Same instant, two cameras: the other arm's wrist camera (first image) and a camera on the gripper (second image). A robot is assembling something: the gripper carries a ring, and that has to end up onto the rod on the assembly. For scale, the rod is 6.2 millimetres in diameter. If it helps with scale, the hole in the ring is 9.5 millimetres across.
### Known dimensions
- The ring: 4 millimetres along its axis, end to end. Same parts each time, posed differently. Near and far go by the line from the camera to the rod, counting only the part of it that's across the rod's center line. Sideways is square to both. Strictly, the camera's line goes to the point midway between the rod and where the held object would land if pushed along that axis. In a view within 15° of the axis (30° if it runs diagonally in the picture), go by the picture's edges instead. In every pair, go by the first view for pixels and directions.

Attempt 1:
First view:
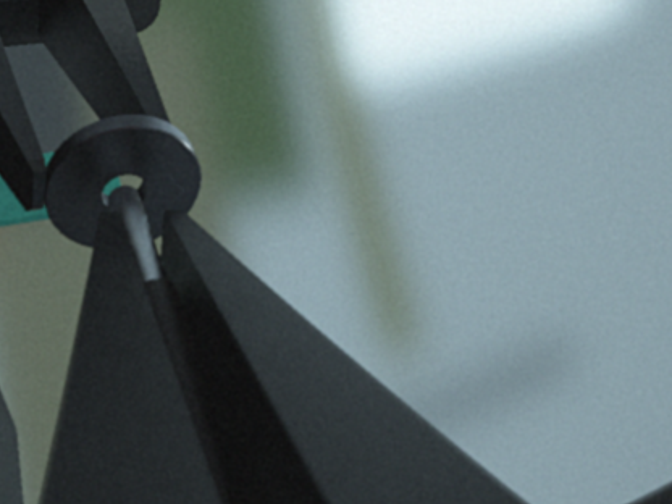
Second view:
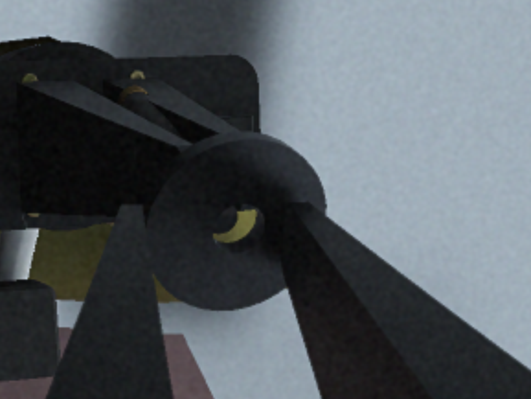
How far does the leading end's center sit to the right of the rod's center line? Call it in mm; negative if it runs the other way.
0.6
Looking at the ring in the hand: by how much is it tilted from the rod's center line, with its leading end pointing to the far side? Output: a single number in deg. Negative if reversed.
0
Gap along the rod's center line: 2.3 mm

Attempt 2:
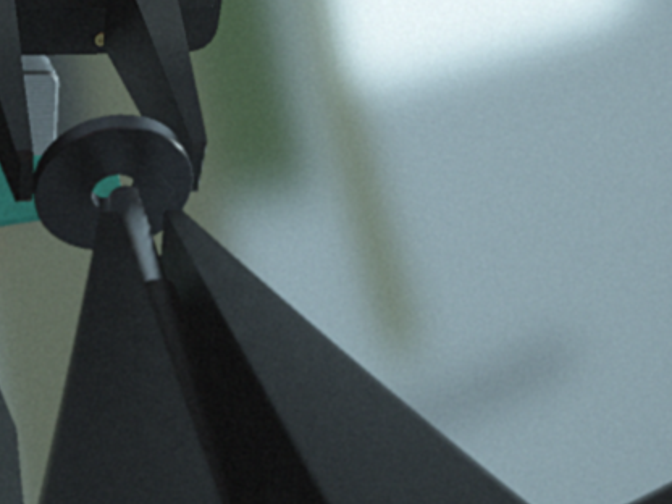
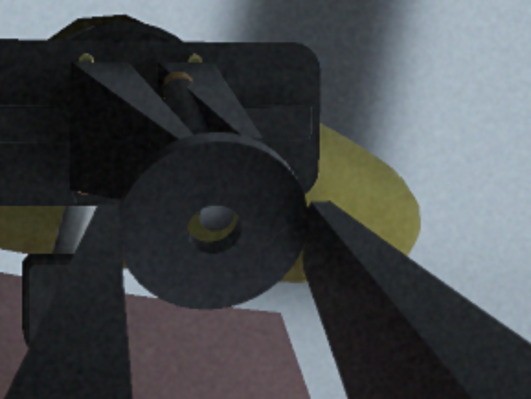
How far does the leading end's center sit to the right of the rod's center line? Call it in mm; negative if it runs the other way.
-1.4
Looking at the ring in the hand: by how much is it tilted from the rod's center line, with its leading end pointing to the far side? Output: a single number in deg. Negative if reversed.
0
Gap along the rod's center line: 1.8 mm

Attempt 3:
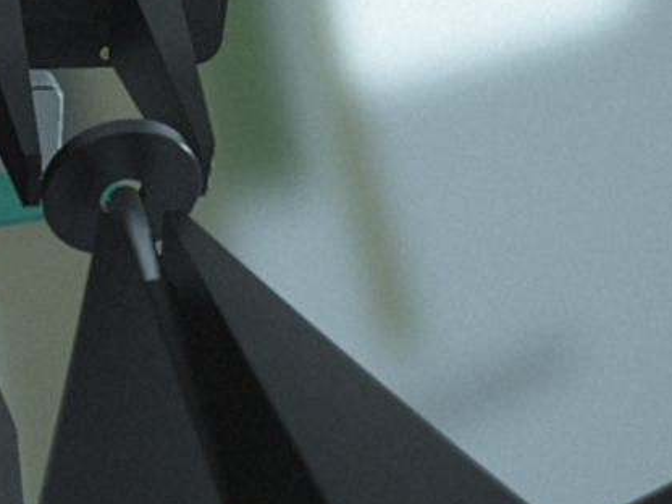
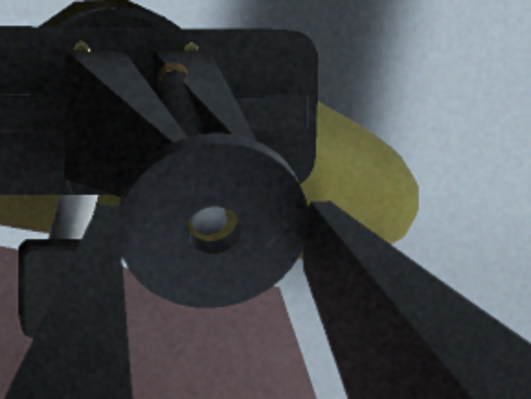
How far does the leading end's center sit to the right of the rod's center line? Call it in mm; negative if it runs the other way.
0.1
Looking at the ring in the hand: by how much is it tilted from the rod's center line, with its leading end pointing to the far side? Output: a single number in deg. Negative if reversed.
0
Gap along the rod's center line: 0.5 mm

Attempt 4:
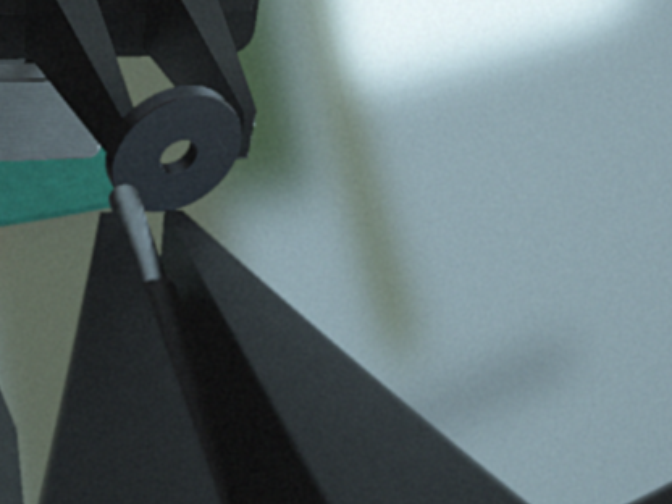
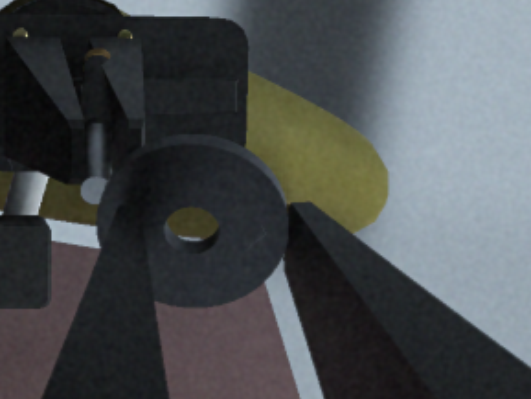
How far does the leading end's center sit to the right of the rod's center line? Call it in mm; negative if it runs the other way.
14.3
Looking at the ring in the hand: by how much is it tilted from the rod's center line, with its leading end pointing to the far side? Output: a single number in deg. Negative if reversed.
3
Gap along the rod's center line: 17.3 mm

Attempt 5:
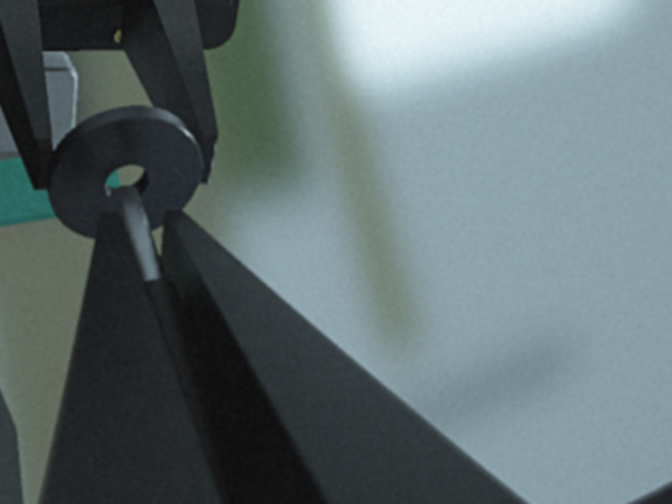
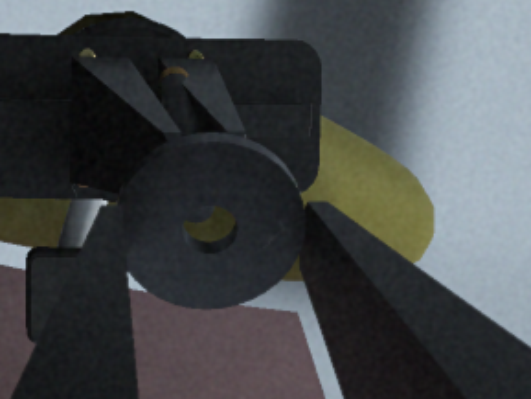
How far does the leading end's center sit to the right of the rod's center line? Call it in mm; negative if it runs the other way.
1.7
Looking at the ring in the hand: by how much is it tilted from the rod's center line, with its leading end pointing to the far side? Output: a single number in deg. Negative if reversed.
1
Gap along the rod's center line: 4.3 mm

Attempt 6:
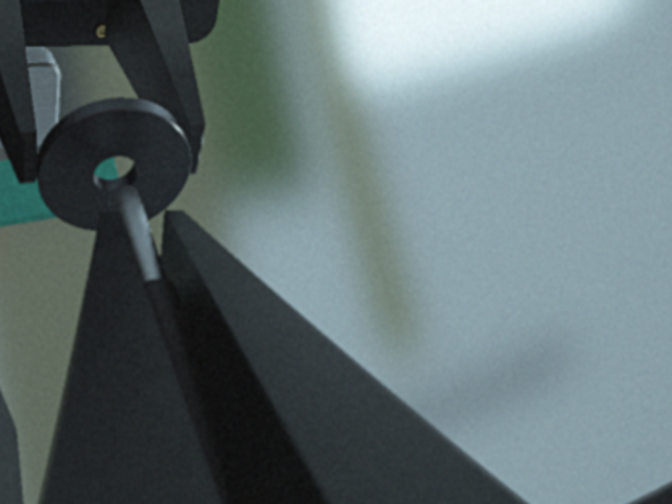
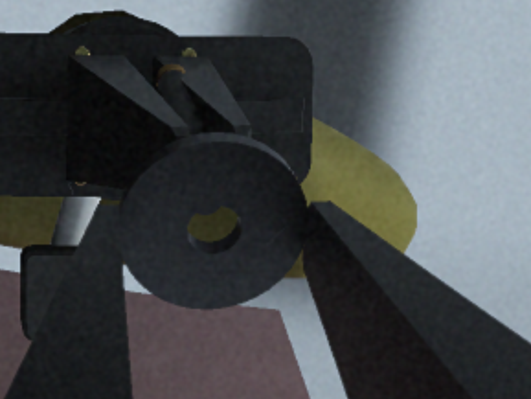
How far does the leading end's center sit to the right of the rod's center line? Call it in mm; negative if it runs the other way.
0.0
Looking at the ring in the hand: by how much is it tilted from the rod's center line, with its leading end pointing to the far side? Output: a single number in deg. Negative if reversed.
0
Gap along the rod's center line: 7.5 mm
